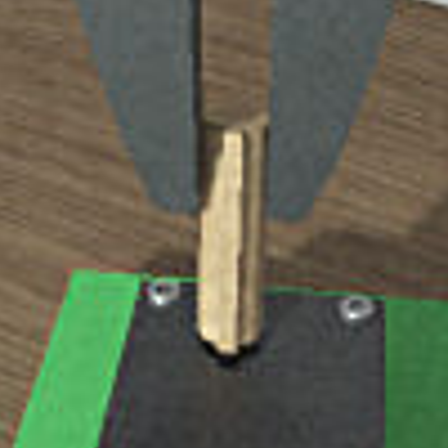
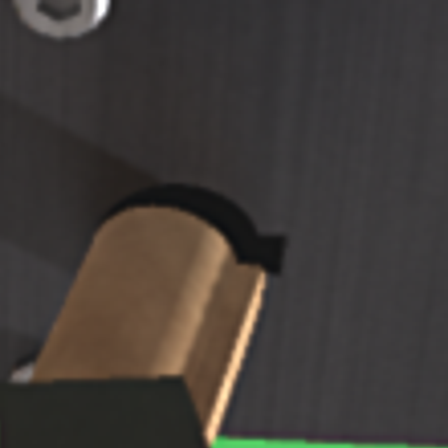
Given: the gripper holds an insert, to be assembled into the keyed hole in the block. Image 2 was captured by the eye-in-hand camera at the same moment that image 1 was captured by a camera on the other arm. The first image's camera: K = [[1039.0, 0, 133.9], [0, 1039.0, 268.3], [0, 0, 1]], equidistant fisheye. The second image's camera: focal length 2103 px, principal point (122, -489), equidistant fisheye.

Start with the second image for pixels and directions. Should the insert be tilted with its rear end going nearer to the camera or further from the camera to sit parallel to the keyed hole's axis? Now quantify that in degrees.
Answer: nearer, 1°

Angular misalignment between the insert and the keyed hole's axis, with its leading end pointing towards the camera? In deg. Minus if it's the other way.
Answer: 1

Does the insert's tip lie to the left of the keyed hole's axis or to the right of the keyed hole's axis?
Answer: left

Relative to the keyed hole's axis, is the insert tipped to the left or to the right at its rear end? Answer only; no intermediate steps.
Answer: left

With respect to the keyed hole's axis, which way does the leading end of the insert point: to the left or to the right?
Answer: right

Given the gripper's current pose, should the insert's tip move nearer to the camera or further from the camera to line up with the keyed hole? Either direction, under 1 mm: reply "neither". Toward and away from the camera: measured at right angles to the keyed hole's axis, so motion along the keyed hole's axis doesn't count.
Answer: neither

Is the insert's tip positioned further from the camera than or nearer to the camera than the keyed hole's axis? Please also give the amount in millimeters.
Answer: further, 0.7 mm

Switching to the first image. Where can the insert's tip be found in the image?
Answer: (230, 329)

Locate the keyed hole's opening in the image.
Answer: (233, 337)

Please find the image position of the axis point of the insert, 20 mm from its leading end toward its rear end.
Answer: (233, 231)

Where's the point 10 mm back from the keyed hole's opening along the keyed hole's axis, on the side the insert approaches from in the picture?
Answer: (234, 296)

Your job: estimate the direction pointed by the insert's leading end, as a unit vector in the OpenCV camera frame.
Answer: [0.02, 0.87, 0.49]

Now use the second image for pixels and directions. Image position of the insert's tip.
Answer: (165, 265)

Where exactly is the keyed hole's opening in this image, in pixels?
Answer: (177, 250)

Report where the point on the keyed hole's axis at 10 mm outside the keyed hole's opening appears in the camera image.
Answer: (172, 331)

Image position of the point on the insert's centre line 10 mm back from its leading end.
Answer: (132, 345)

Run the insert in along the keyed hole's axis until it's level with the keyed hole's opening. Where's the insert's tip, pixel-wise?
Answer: (166, 256)

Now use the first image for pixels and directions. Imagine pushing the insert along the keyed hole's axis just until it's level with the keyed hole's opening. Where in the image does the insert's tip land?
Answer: (229, 334)
